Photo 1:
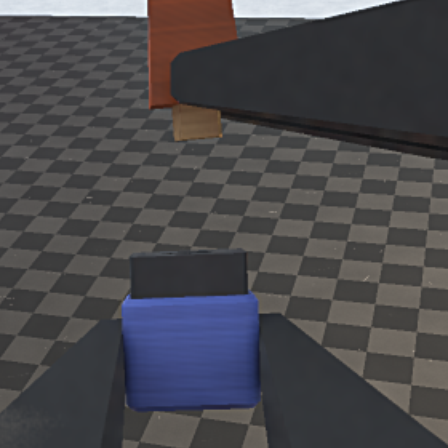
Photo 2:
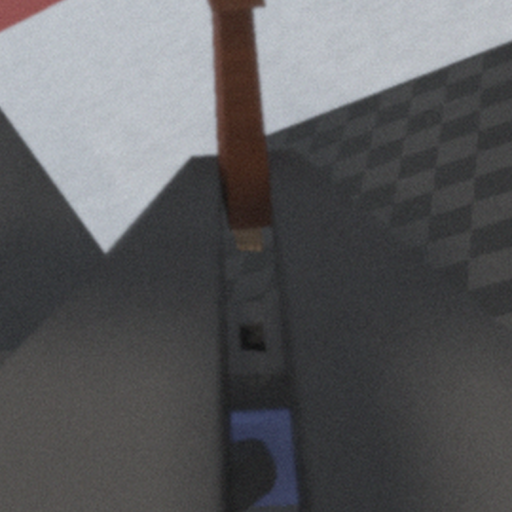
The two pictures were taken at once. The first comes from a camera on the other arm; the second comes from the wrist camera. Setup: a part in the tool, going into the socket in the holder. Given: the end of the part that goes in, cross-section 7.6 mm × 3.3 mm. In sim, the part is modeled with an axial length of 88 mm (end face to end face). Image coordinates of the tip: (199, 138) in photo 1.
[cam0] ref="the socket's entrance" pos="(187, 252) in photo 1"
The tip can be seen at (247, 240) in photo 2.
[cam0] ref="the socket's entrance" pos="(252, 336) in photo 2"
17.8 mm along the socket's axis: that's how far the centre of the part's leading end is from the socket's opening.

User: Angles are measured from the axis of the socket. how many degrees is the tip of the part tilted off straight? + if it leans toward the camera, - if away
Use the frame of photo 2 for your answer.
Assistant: +2.7°
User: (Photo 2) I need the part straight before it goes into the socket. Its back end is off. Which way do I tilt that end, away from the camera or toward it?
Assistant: Toward the camera.
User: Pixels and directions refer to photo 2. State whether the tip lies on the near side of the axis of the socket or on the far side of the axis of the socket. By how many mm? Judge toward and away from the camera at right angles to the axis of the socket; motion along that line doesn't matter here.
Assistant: 2.5 mm to the near side
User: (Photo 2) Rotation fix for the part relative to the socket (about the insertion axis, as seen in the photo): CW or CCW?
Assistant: CW
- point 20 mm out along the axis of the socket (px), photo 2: (244, 217)
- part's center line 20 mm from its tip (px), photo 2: (238, 103)
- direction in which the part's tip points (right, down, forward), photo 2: [0.08, 0.91, 0.40]
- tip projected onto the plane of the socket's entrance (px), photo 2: (254, 346)
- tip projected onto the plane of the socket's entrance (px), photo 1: (203, 251)
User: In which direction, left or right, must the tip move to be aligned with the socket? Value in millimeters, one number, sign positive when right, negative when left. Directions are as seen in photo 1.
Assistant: -2.5
